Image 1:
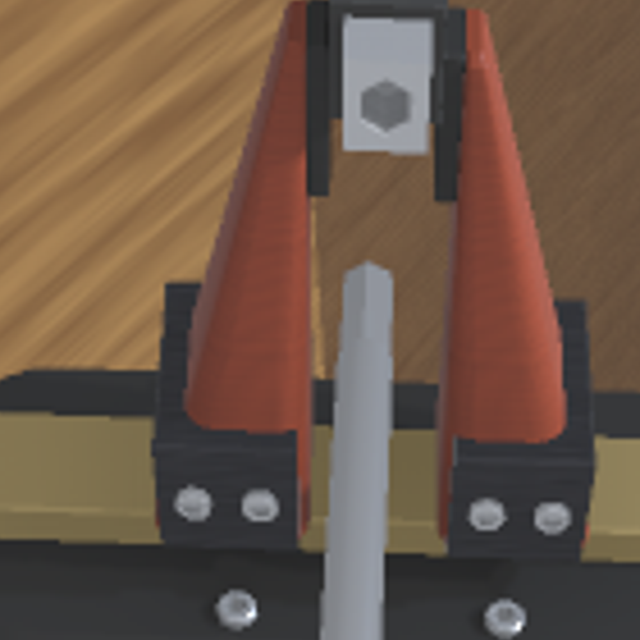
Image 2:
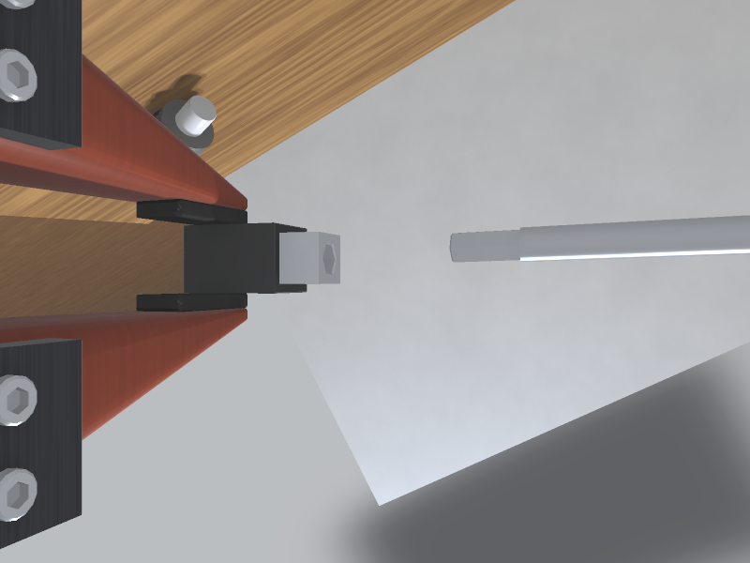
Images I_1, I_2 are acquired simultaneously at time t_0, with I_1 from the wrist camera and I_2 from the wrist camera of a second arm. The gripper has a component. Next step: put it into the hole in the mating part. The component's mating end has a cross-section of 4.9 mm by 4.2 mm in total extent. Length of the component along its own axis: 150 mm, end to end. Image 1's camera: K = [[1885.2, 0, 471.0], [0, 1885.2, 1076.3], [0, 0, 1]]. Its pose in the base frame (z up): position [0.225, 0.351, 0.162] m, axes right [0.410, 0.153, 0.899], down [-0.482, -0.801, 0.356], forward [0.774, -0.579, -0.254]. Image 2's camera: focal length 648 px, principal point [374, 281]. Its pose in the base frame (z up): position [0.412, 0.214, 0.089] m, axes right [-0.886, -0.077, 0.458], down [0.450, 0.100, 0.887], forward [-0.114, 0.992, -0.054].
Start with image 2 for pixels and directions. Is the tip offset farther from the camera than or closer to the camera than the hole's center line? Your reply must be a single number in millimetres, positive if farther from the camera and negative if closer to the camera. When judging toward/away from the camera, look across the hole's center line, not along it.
-3.2

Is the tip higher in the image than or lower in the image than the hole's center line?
higher

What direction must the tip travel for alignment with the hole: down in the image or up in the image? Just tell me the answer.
down

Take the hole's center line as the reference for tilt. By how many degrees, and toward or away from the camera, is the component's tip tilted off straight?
3 degrees, away from the camera.

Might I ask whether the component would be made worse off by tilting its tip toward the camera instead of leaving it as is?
No
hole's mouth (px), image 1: [385, 107]
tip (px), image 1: [369, 282]
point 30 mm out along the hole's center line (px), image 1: [383, 317]
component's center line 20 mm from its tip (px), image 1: [360, 443]
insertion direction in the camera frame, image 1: [-0.02, -0.86, 0.50]
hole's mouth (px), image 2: [329, 258]
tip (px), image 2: [453, 247]
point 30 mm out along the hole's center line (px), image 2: [516, 256]
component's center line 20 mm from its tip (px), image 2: [595, 241]
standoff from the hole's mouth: 21.1 mm
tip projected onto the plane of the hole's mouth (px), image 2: [321, 249]
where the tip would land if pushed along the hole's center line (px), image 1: [371, 138]

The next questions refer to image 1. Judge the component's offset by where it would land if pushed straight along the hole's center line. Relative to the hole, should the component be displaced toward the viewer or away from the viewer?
Toward the viewer

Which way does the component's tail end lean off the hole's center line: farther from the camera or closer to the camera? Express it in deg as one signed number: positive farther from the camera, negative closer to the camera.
+3

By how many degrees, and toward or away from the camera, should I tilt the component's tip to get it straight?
3 degrees, away from the camera.
